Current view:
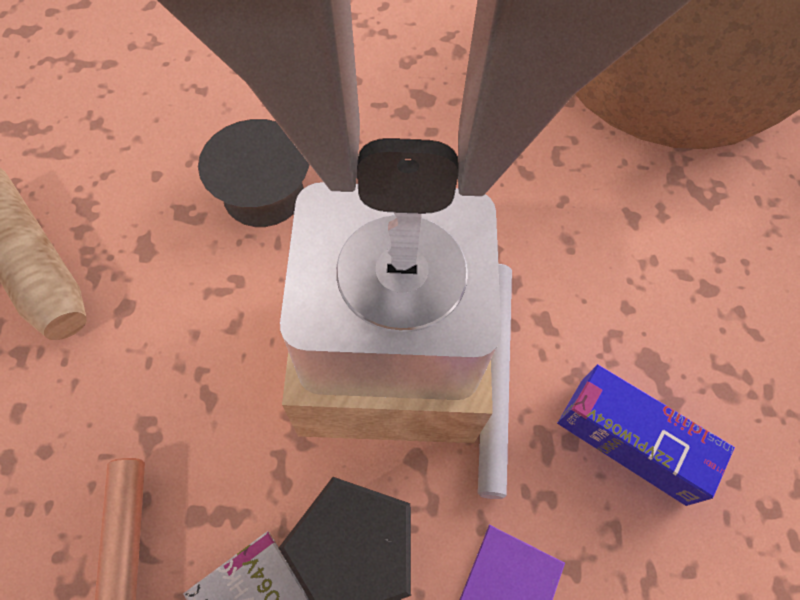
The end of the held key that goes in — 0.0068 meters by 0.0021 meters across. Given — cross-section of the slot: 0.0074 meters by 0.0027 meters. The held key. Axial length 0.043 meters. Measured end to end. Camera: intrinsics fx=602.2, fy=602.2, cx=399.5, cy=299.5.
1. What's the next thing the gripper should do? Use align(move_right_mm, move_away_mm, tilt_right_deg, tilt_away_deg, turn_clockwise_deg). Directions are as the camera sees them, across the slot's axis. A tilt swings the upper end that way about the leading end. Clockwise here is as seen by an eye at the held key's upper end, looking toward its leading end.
align(0.2, -0.1, 0, 0, 0)
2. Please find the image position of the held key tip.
(401, 265)
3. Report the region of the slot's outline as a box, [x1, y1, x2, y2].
[386, 263, 417, 274]
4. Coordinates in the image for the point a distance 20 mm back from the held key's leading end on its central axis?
(404, 218)
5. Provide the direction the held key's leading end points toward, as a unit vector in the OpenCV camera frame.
[-0.03, 0.44, 0.90]
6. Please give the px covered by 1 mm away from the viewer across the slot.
3.7
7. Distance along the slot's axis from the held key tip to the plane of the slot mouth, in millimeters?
1.4 mm
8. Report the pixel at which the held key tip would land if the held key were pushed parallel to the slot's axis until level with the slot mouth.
(401, 268)
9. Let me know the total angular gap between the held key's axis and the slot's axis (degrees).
0
